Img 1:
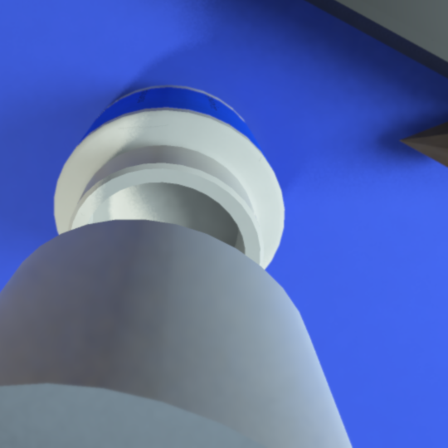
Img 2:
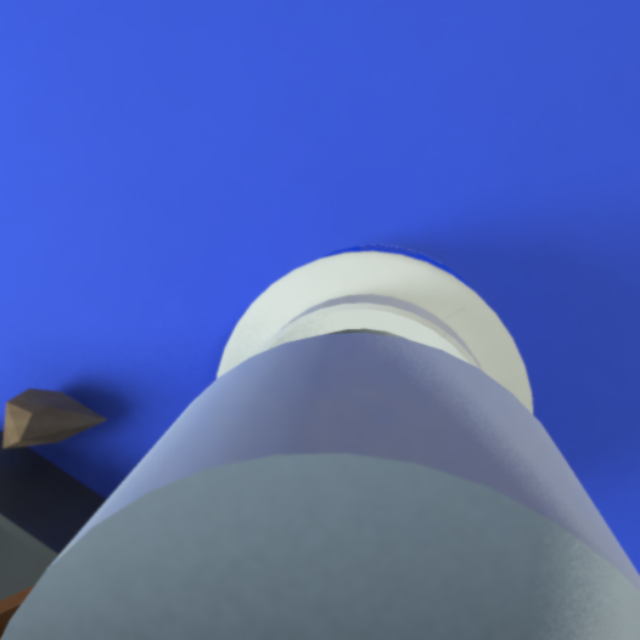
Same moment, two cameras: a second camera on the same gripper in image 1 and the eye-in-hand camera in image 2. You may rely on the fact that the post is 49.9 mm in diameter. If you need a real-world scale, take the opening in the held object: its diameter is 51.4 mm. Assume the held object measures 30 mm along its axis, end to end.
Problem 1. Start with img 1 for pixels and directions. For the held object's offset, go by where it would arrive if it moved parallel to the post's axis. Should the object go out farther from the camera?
Yes
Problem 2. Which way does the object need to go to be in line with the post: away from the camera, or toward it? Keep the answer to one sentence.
It needs to go away from the camera.
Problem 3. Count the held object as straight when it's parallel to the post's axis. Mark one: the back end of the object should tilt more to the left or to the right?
right
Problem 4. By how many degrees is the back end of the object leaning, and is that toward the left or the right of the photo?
2°, toward the left.
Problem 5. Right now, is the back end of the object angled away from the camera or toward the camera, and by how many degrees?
Toward the camera, 4 degrees
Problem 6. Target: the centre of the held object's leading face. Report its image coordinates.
[144, 359]
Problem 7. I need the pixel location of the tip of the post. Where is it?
[161, 255]
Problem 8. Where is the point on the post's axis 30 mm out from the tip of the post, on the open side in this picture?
[154, 356]
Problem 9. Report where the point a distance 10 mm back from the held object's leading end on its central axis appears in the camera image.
[136, 412]
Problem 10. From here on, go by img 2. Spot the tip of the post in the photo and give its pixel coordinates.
[362, 442]
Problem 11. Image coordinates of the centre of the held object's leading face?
[358, 553]
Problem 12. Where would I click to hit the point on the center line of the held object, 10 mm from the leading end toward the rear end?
[353, 616]
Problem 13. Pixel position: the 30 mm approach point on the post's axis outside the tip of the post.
[346, 536]
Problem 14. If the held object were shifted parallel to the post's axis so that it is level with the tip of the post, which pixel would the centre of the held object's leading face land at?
[372, 448]
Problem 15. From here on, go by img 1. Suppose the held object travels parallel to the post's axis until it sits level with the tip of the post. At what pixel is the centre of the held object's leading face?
[154, 251]
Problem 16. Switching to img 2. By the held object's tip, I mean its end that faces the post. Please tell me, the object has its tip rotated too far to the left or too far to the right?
Too far to the left.
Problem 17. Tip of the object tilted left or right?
Left
